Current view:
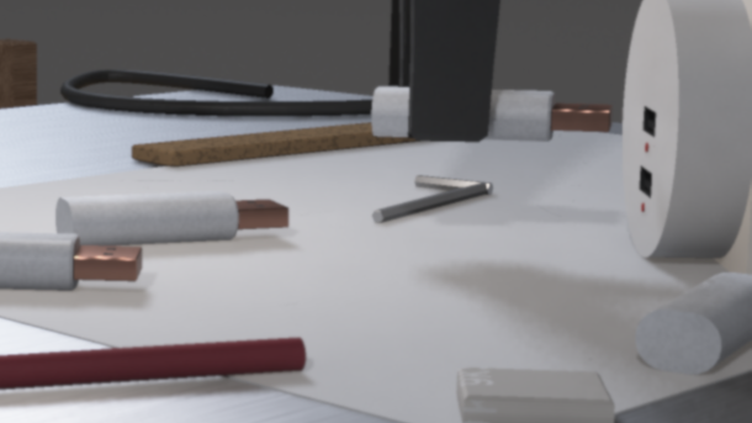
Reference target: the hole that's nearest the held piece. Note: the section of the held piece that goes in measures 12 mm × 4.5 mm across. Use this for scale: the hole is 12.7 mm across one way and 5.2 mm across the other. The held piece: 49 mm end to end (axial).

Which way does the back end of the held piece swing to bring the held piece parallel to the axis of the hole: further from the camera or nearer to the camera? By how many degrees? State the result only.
12° nearer
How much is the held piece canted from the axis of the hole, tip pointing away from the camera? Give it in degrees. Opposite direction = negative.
-12
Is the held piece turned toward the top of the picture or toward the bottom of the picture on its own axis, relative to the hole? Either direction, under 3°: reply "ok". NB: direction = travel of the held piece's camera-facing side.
ok
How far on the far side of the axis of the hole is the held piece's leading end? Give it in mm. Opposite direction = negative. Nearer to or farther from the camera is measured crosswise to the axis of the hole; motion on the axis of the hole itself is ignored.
0.6
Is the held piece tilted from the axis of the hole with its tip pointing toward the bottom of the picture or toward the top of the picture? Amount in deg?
1° down
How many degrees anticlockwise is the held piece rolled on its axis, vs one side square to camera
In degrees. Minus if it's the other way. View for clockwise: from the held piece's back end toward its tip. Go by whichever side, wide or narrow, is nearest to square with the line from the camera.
-7
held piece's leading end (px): (611, 118)
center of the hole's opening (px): (649, 121)
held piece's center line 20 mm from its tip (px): (513, 115)
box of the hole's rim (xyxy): [642, 105, 656, 138]
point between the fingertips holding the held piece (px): (441, 133)
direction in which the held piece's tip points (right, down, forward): [0.96, 0.05, -0.26]
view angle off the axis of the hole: 78°
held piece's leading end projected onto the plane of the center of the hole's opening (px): (648, 119)
